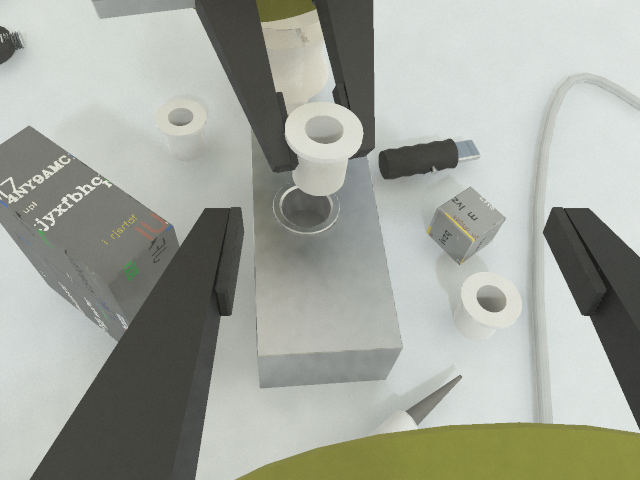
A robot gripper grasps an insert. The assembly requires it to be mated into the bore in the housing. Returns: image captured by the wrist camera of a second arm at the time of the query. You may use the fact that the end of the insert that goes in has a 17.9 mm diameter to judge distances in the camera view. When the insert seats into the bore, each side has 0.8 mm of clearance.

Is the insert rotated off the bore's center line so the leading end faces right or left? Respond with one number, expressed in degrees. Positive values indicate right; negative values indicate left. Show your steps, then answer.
Leading end at [318, 175]
20 mm back along its center line: [323, 133]
If it were straight, that would be at [322, 134]
The difference has a component of 0.9 px right
At about 3.22 px/mm, that's 0.9 / 3.22 = 0.3 mm
Its upper end leans asin(0.3 / 20) = 1° that way, so its leading end points left
Answer: -1
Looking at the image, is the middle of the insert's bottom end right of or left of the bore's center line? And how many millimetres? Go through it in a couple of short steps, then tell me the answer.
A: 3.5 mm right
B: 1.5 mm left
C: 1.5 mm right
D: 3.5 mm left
Leading end at [318, 175], bore at [306, 205]
Gap along the axis ≈ 29.6 mm
Pushed straight in, it lands at [313, 223]
Its miss has a component of 8.8 px right
Scale that way ≈ 2.55 px/mm
Offset = 8.8 / 2.55 = 3.5 mm
Answer: A
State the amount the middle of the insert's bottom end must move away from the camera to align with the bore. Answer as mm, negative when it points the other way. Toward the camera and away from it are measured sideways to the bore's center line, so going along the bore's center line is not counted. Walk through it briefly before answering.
Leading end at [318, 175], bore at [306, 205]
Gap along the axis ≈ 29.6 mm
Pushed straight in, it lands at [313, 223]
Its miss has a component of 17.9 px towards the camera
Scale that way ≈ 2.08 px/mm
Offset = 17.9 / 2.08 = 8.6 mm
Answer: +8.6
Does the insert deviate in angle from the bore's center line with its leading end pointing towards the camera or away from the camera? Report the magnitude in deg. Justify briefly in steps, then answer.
If it were straight, the insert would be seen about 40° from end-on
It's seen about 40° from end-on
Its upper end leans 40 - 40 = 0°
Answer: 0°
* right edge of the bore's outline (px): [330, 207]
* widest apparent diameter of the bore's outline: 49 px
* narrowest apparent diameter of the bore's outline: 40 px
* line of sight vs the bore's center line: 36°
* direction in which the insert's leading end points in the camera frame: [-0.08, 0.55, 0.83]
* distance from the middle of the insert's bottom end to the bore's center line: 9.3 mm
